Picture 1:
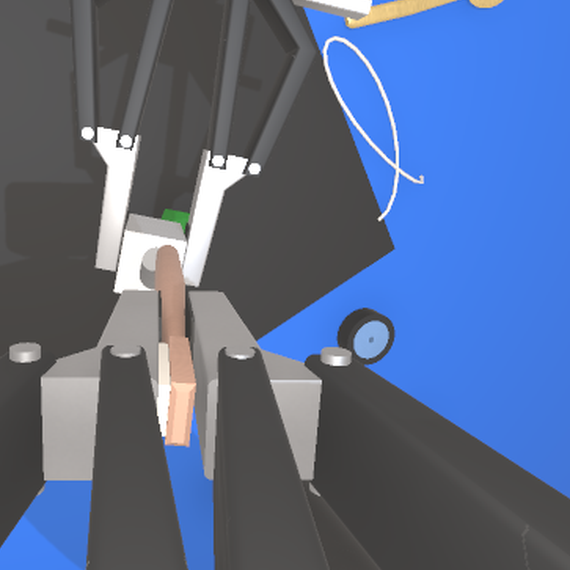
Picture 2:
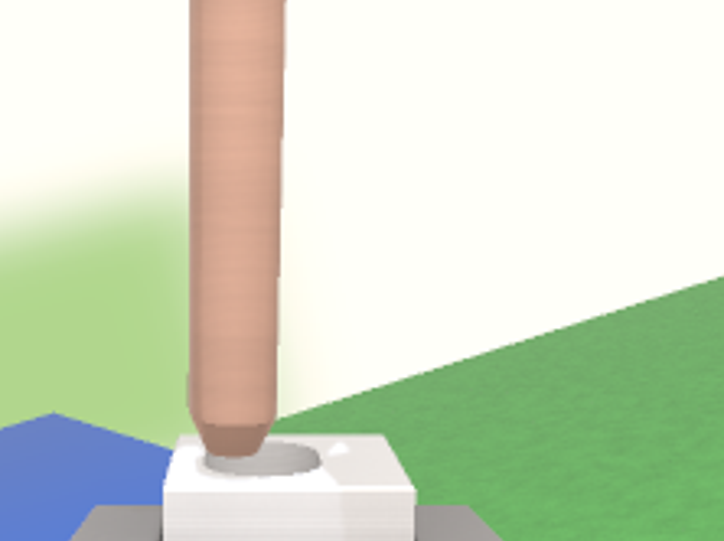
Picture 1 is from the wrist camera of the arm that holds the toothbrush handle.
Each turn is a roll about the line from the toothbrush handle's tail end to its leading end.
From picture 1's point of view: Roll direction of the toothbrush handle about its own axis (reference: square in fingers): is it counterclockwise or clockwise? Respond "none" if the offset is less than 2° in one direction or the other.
Clockwise
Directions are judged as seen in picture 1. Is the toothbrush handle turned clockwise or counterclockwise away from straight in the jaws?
Clockwise
